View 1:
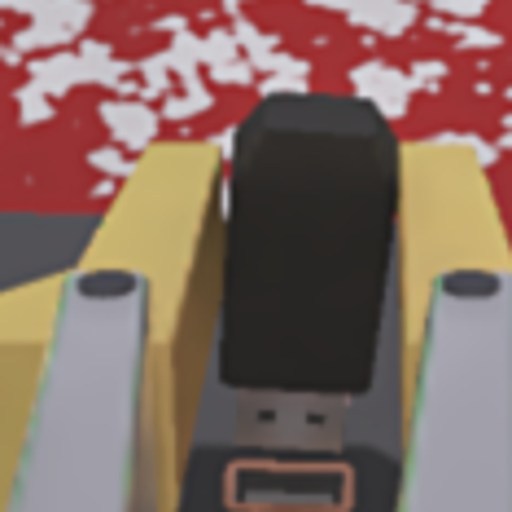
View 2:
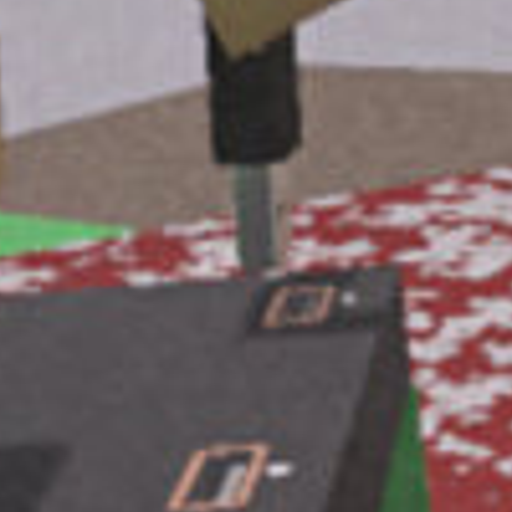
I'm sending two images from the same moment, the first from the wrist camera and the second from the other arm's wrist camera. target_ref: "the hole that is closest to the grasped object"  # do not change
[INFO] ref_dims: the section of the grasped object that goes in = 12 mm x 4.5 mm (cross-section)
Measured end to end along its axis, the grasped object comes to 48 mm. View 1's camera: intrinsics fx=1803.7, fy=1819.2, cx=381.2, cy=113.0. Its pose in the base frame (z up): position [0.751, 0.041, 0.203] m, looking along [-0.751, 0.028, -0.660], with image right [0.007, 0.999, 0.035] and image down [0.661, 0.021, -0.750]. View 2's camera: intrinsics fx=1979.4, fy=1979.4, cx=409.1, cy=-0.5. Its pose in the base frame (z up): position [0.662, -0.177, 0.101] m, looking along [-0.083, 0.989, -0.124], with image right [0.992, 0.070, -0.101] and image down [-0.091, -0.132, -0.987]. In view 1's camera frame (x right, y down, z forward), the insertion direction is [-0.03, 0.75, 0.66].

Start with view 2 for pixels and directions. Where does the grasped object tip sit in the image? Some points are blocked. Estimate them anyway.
(266, 262)
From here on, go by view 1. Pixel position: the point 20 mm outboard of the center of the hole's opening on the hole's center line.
(289, 366)
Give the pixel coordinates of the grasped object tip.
(288, 432)
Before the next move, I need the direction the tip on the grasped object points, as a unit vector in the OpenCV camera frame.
[-0.10, 0.72, 0.68]
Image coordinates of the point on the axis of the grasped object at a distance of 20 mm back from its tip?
(300, 313)
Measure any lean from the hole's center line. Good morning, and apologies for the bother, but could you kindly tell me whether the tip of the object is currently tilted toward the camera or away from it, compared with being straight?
Away
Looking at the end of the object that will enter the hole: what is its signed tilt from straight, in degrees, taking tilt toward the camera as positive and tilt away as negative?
-2°
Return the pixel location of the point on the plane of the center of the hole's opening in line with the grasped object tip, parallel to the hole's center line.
(288, 463)
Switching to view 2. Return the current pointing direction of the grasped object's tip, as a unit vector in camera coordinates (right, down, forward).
[0.06, 1.00, 0.07]
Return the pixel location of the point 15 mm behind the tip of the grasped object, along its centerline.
(257, 129)
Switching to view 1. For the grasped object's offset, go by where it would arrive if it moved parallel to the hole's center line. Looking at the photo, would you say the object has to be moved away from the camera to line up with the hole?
No
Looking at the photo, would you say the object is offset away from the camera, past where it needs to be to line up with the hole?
Yes
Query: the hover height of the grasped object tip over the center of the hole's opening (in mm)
5.3
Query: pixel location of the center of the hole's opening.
(289, 487)
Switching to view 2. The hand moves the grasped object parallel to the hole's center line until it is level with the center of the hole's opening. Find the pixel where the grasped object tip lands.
(271, 307)
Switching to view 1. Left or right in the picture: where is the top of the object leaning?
Right
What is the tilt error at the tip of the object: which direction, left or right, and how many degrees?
Left, 3°
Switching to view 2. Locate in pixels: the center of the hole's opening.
(300, 305)
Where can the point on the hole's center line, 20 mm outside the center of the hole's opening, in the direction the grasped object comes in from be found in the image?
(281, 130)
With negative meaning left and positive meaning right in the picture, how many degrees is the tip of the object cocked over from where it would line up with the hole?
-3°
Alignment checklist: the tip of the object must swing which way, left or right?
right
